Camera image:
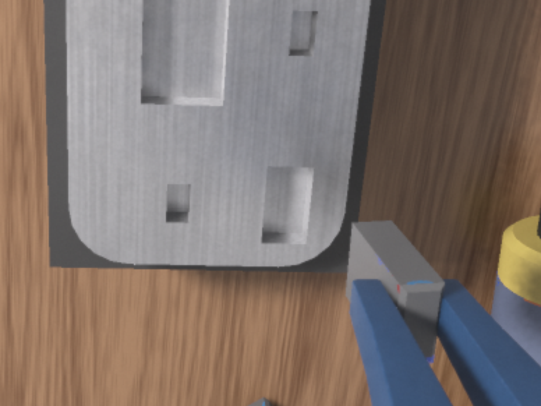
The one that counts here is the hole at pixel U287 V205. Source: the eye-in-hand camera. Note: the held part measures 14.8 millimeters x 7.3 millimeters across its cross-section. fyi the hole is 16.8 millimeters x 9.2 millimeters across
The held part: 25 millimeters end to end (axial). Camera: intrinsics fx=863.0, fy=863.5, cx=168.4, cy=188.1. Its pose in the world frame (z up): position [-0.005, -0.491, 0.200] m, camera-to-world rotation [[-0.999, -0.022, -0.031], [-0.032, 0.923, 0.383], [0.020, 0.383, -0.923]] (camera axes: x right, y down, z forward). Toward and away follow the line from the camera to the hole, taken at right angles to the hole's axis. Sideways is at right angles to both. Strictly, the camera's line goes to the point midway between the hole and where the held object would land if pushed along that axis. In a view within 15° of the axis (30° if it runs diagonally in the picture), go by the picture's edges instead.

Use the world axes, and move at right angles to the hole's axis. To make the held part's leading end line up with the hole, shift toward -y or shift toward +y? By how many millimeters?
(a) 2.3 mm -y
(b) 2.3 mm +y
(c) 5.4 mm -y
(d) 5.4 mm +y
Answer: a

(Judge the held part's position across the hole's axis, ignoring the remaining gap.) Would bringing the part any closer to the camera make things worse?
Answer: No

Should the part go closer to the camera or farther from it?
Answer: Closer

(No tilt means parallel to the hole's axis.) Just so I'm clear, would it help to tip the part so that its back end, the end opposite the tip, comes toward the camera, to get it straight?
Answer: Yes

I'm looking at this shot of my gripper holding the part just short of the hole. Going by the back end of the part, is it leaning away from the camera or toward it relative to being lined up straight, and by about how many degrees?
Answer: Away from the camera, 3°

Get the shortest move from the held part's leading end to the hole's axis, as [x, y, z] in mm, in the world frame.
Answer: [12.3, -2.3, 0.0]

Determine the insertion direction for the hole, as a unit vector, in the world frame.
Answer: [0.00, 0.00, -1.00]

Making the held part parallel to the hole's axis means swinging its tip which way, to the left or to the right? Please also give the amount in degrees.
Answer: 5° right

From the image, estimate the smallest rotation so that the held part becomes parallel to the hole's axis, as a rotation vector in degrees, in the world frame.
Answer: [0, 6, 0]

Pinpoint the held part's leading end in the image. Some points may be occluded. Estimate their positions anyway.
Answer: [366, 256]

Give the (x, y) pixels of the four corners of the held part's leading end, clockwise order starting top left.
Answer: [355, 224], [384, 223], [377, 286], [348, 288]

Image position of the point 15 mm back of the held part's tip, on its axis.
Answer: [396, 297]

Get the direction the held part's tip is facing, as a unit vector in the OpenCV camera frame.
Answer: [-0.13, -0.38, 0.91]

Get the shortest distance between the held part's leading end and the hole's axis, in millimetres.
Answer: 12.5
